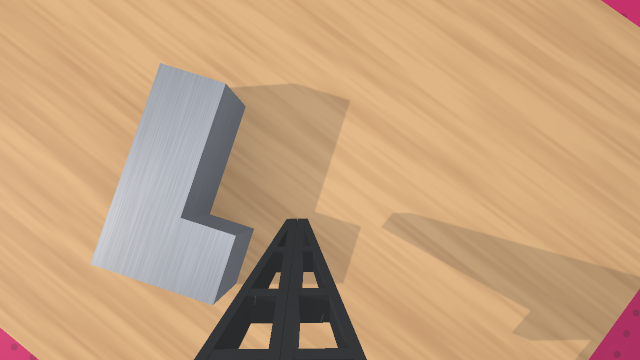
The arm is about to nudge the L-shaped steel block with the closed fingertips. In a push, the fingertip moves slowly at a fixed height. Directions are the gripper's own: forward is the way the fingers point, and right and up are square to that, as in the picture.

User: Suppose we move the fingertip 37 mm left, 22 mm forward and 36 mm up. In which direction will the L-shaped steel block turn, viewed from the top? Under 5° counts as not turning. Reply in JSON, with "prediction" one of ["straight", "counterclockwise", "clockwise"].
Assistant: {"prediction": "counterclockwise"}
